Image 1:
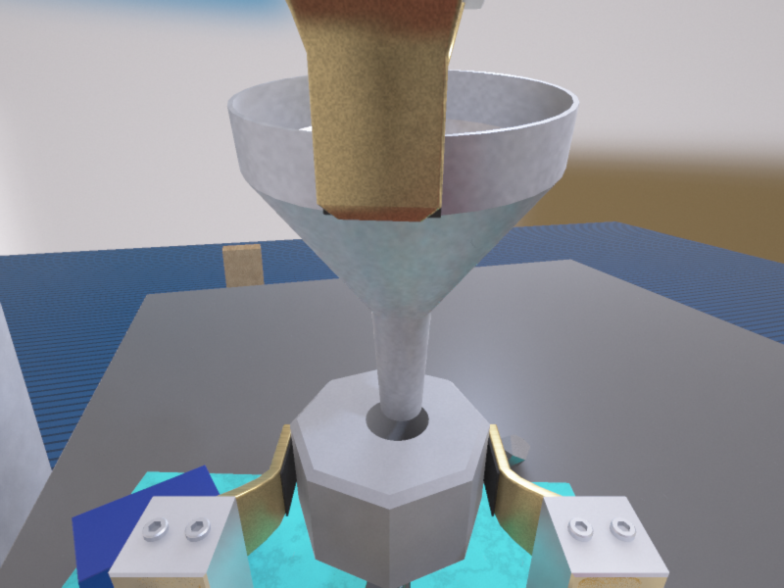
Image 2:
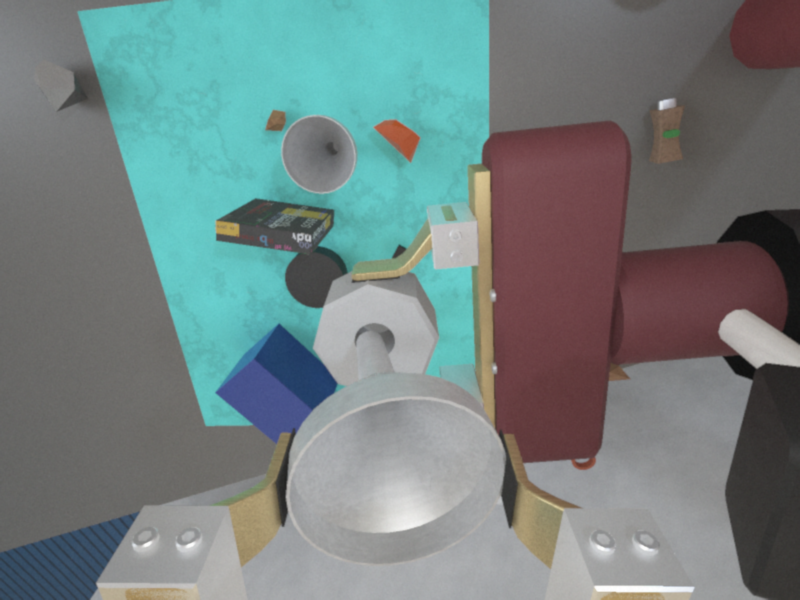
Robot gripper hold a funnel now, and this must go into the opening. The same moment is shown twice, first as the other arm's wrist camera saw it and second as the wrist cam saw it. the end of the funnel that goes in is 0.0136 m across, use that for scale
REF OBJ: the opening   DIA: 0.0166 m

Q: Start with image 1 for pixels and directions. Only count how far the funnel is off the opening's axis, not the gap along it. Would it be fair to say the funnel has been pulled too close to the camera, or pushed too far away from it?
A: pushed

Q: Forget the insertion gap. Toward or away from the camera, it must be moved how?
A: Toward the camera

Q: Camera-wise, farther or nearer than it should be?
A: Farther

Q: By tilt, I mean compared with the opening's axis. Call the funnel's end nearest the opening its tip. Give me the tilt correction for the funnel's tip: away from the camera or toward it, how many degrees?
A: Toward the camera, 9.5°

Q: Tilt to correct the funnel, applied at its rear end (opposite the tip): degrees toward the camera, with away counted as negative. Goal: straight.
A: -9.5°

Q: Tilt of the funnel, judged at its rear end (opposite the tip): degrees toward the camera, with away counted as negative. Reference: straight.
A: 9.5°

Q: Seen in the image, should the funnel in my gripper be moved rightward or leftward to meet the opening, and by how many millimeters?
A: Leftward, 1.0 mm

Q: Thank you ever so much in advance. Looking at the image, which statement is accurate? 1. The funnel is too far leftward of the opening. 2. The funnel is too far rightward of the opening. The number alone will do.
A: 2

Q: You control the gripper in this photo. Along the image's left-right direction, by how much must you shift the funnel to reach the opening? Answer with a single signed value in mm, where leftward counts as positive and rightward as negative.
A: +1.0 mm
